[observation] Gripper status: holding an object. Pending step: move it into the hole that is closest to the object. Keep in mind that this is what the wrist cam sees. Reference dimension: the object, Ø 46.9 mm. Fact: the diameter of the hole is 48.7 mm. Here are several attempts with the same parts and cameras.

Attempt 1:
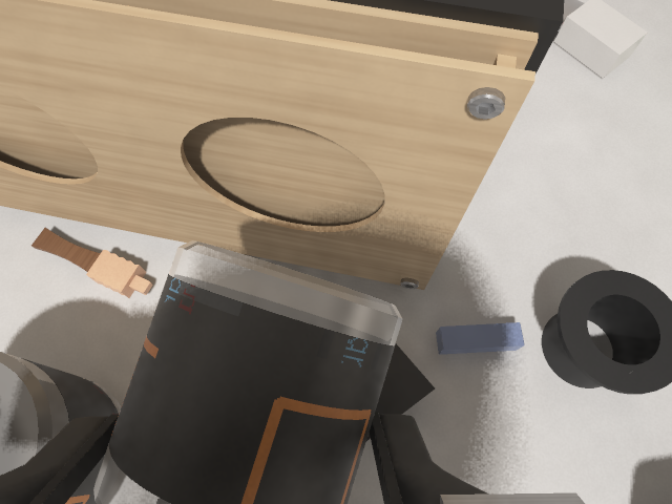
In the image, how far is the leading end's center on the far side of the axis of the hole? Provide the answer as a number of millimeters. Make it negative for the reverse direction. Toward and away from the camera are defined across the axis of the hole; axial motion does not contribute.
-8.3

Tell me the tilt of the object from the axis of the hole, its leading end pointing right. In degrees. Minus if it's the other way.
2.9

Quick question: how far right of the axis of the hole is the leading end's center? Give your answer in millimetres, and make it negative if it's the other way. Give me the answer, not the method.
7.7
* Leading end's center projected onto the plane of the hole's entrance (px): [320, 177]
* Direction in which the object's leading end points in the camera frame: [0.30, -0.95, 0.10]

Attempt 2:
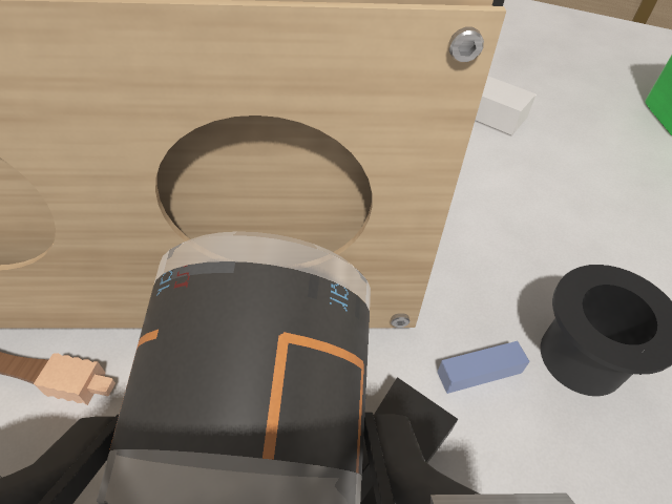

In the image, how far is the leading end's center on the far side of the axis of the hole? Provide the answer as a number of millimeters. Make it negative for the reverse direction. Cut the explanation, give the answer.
10.0

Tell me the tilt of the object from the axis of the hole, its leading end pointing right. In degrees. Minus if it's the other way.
3.3

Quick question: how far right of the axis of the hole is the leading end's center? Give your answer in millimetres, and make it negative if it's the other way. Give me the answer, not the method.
1.9
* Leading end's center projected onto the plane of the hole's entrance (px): [271, 235]
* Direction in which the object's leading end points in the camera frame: [0.08, -0.89, 0.46]

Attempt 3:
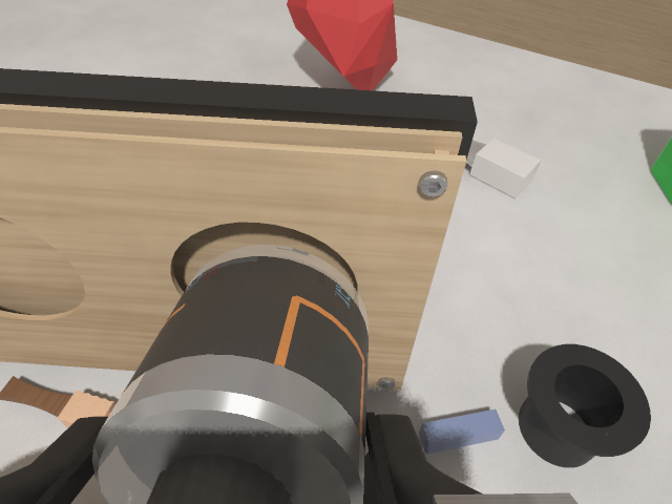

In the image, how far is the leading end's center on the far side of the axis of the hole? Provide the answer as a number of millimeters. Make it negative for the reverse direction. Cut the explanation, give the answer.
2.1

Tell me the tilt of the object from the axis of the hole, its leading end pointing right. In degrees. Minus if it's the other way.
4.9

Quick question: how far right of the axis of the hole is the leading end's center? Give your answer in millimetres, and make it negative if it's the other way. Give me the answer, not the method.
4.5
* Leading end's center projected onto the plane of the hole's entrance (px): [281, 295]
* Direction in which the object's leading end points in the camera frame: [0.08, -0.49, 0.87]
